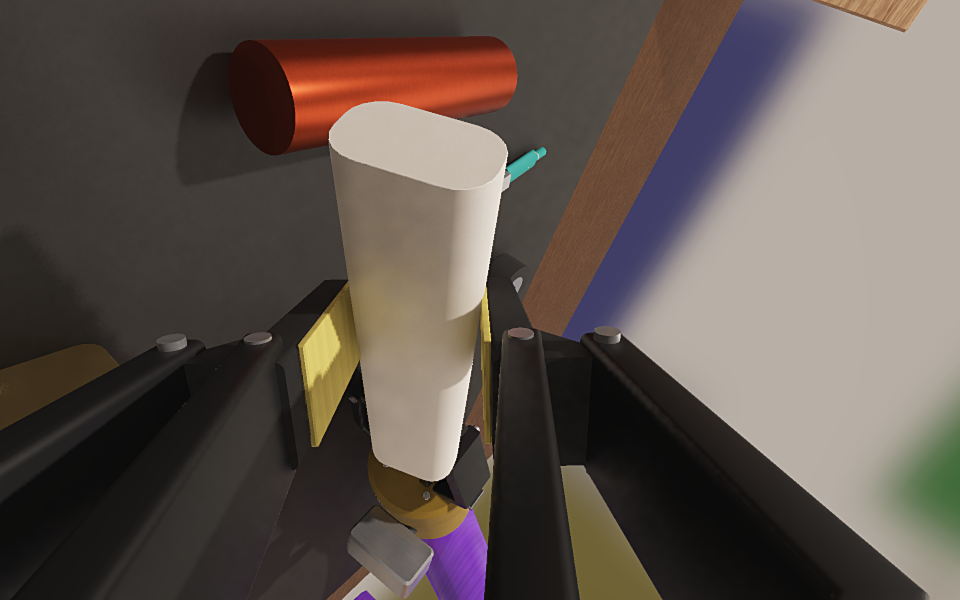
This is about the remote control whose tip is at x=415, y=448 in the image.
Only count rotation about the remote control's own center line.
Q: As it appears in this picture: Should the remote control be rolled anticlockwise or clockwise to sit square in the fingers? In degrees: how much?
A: 20° anticlockwise
